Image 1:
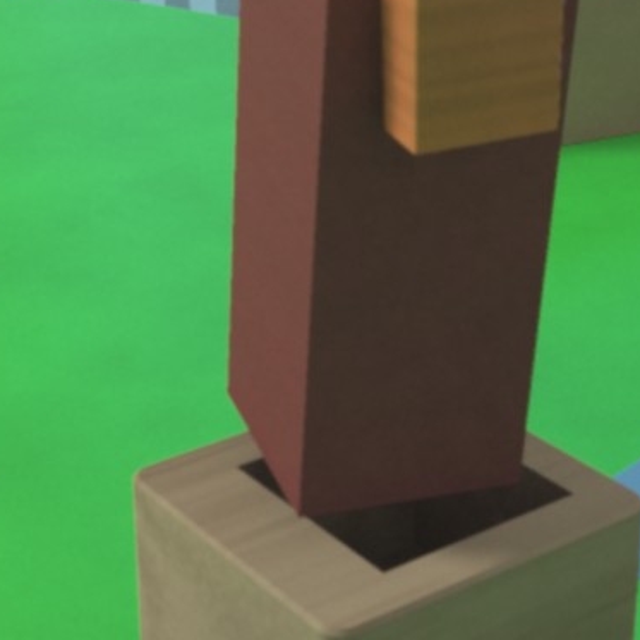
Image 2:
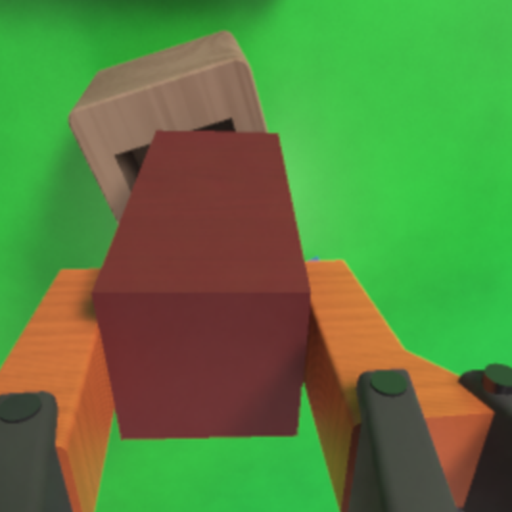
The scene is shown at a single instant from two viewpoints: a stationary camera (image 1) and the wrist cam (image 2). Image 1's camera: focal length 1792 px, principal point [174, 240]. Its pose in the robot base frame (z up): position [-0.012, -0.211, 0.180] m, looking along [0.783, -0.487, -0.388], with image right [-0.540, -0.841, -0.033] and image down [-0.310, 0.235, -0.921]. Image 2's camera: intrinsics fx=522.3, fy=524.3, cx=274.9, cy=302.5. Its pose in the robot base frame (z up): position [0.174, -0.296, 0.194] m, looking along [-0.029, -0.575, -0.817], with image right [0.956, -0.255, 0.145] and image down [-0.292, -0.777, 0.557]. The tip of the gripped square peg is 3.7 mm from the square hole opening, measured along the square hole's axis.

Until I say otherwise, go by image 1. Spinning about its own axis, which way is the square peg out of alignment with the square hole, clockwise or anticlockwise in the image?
It's out clockwise.
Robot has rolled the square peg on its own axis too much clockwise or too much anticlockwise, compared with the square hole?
clockwise
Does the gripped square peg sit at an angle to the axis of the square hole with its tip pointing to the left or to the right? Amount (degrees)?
3° left
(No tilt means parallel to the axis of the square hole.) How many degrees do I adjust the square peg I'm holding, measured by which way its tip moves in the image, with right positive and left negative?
3°
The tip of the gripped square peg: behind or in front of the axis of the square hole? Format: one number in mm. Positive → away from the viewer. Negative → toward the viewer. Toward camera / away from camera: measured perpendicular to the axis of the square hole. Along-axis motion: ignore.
6
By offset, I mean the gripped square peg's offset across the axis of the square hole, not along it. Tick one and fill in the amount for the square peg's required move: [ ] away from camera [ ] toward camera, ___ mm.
Toward camera, 6 mm
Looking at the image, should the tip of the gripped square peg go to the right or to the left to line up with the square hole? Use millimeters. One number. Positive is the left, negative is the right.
-5
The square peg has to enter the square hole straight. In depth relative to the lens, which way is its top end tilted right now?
Toward the lens
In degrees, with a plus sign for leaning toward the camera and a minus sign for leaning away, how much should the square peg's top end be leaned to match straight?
-4°
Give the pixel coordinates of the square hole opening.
[401, 480]
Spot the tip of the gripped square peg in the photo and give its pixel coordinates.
[367, 436]
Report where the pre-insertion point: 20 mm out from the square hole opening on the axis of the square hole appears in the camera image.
[404, 351]
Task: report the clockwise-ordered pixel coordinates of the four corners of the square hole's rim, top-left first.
[235, 466], [417, 401], [574, 494], [383, 573]
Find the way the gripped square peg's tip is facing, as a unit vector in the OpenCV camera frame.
[-0.01, 0.89, 0.46]
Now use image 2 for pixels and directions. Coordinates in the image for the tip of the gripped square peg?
[219, 188]
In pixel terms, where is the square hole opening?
[193, 192]
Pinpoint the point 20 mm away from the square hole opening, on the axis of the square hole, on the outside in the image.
[195, 222]
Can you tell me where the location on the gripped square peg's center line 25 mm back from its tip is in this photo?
[216, 230]
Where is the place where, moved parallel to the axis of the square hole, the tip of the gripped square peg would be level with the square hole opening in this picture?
[218, 184]
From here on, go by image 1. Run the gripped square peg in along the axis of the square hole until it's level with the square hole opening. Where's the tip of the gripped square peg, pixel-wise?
[367, 458]
